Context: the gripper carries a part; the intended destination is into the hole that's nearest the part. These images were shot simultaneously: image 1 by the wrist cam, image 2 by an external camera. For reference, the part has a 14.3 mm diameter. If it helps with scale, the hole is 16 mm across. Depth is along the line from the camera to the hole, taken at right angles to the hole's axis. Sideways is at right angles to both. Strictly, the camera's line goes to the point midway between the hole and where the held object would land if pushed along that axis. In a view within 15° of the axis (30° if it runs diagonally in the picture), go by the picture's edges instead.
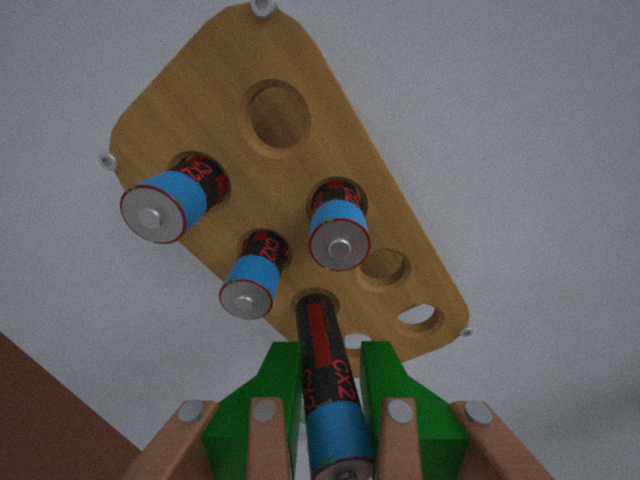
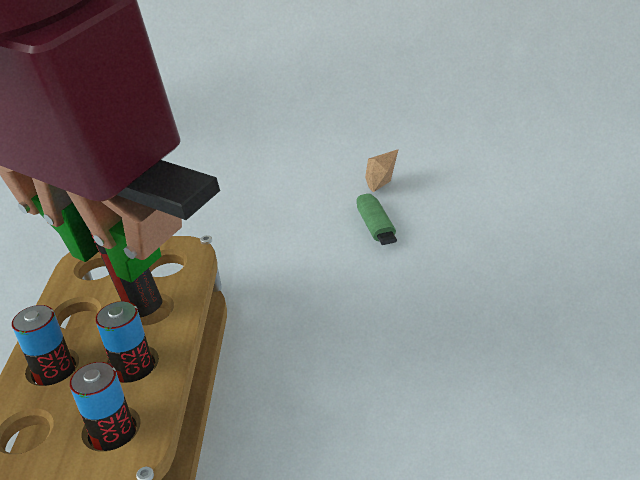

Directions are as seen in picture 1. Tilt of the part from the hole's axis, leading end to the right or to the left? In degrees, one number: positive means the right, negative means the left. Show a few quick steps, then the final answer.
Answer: Leading end at (314, 307)
30 mm back along its center line: (328, 384)
If it were straight, that would be at (309, 386)
The difference has a component of 19.0 px to the right
At about 3.66 px/mm, that's 19.0 / 3.66 = 5.2 mm
Its back end leans asin(5.2 / 30) = 10° that way, so its leading end points to the left
Answer: -10

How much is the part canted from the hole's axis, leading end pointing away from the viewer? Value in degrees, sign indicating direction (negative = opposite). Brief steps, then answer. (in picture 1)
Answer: If it were straight, the part would be seen about 44° from end-on
It's seen about 43° from end-on
Its back end leans 44 - 43 = 1° toward the viewer, so its leading end points away from the viewer
Answer: +1

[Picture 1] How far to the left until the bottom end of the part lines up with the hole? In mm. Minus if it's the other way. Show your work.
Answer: Leading end at (314, 307), hole at (315, 306)
Gap along the axis ≈ 2.4 mm
Pushed straight in, it lands at (314, 302)
Its miss has a component of 0.8 px to the left
Scale that way ≈ 2.61 px/mm
Offset = 0.8 / 2.61 = 0.3 mm
Answer: -0.3

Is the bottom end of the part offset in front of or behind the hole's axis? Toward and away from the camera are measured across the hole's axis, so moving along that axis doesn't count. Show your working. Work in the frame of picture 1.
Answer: Picture 1: leading end at (314, 307), hole at (315, 306)
Picture 2: leading end at (145, 307), hole at (149, 308)
Let g be the gap along the axis, d the offset away from picture 1's camera, and s the offset to the right in picture 1
s ≈ -0.3 mm
In picture 1 it looks 0.3 mm out along the axis: 0.69 g + 0.72 d = 0.3
In picture 2 it looks -1.5 mm across the axis (right is positive): 0.87 d - 0.49 s = -1.5
Solving: g = 2.4 mm, d = -1.9 mm
Answer: In front
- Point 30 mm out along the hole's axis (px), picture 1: (310, 382)
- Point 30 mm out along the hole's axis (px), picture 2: (132, 247)
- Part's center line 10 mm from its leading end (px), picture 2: (135, 286)
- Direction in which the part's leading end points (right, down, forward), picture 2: [0.23, 0.84, 0.49]
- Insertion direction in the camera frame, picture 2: [0.08, 0.81, 0.58]
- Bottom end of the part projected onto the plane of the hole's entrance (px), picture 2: (146, 311)
